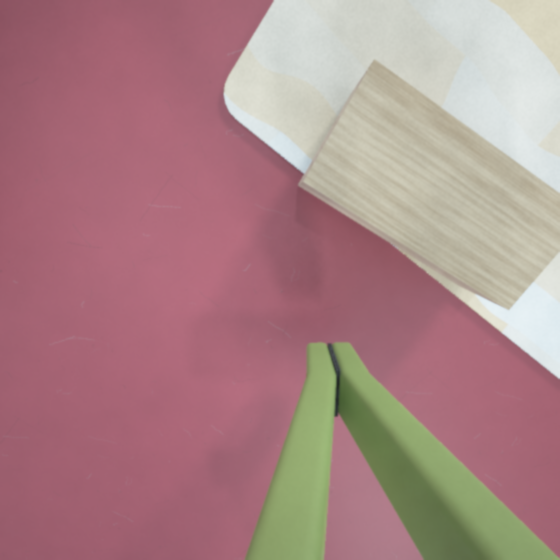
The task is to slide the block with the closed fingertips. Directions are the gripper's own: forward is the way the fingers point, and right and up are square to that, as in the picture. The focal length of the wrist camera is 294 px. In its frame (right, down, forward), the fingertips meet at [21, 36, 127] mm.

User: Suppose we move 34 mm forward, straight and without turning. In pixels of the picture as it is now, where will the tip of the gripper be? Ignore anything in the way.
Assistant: [318, 329]

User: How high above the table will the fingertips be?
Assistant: -15 mm

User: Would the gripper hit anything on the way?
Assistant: Yes
